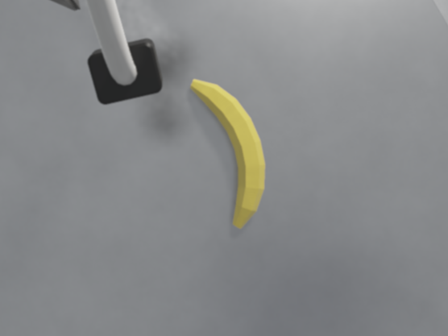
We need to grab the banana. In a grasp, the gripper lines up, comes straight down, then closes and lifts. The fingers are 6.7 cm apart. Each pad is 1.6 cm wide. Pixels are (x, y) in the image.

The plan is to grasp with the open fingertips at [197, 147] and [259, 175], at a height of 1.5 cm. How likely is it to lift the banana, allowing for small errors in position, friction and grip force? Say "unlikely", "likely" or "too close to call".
unlikely
